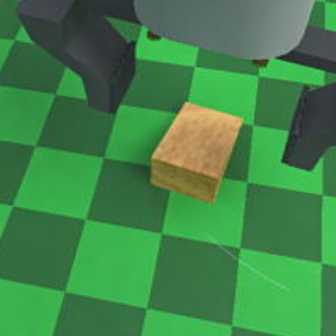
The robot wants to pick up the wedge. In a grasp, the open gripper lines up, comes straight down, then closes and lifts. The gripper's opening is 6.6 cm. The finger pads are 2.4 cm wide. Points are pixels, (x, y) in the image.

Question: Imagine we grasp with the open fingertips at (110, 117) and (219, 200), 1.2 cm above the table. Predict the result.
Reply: It's held firmly, and lifts cleanly.
